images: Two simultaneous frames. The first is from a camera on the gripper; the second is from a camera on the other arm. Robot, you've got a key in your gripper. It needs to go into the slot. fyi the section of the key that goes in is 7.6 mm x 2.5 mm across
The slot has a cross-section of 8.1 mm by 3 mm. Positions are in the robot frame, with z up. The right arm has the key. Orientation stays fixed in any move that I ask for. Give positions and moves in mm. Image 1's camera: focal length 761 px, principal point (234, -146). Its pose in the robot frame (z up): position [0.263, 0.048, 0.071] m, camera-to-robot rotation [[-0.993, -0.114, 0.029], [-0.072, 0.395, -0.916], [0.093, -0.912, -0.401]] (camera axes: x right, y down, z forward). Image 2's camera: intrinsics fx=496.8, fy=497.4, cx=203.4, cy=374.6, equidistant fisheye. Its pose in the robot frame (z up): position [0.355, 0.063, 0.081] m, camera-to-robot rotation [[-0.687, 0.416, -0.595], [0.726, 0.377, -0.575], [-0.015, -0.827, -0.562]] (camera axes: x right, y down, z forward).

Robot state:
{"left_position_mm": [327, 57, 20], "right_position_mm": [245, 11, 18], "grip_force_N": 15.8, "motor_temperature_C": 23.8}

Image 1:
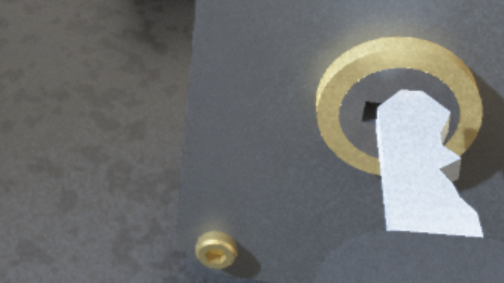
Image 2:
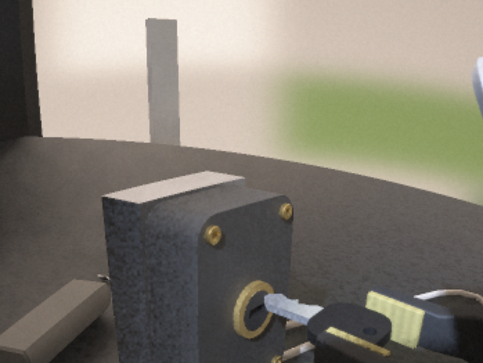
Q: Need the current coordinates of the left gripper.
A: [327, 57, 20]
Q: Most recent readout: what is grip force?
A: 15.8 N
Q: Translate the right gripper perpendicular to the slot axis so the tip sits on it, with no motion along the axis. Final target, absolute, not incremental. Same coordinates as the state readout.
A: [245, 11, 13]
